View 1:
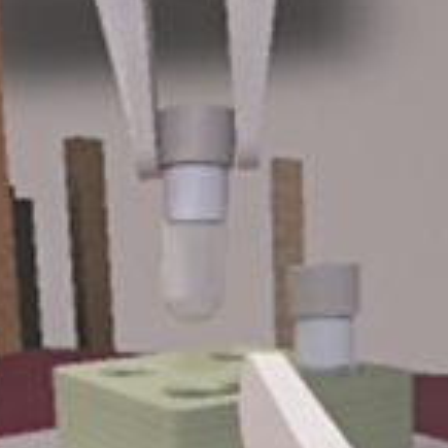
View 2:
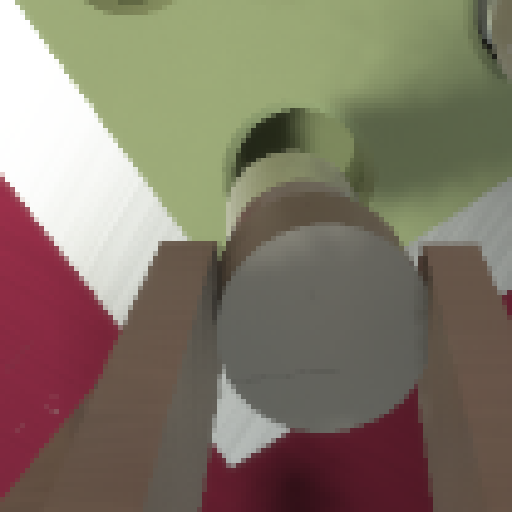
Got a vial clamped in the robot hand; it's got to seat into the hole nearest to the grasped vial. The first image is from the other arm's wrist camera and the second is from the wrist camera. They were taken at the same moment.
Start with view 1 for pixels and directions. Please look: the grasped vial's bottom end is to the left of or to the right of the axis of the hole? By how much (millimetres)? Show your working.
Tip at [193, 323], hole at [202, 389]
Gap along the axis ≈ 16.4 mm
Pushed straight in, it lands at [195, 389]
Its miss has a component of 6.4 px to the left
Scale that way ≈ 4.08 px/mm
Offset = 6.4 / 4.08 = 1.6 mm
Final answer: left, 1.6 mm
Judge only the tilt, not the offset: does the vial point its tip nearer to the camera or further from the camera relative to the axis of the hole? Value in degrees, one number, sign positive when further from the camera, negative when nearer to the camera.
-3
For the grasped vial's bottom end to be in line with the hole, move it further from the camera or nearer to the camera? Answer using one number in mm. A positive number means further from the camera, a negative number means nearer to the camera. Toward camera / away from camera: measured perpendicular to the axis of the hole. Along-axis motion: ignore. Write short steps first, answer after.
View 1: tip at [193, 323], hole at [202, 389]
View 2: tip at [287, 202], hole at [299, 175]
Let g be the gap along the axis, d the offset away from view 1's camera, and s the offset to the right in view 1
s ≈ -1.6 mm
In view 1 it looks 16.2 mm out along the axis: 0.98 g + 0.2 d = 16.2
In view 2 it looks 3.2 mm out along the axis: 0.25 g - 0.97 d - 0.01 s = 3.2
Solving: g = 16.3 mm, d = 0.9 mm
Final answer: -0.9
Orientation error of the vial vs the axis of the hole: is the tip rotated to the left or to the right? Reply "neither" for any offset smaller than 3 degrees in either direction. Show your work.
Tip at [193, 323]
30 mm back along its center line: [195, 198]
If it were straight, that would be at [187, 197]
The difference has a component of 7.9 px to the right
At about 4.2 px/mm, that's 7.9 / 4.2 = 1.9 mm
Its rear end leans asin(1.9 / 30) = 4° that way, so its tip points to the left
Final answer: left
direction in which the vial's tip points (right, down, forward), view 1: [-0.01, 1.00, 0.09]
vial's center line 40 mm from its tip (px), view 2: [315, 297]
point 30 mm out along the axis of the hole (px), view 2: [302, 242]
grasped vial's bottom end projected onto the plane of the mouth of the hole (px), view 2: [287, 169]
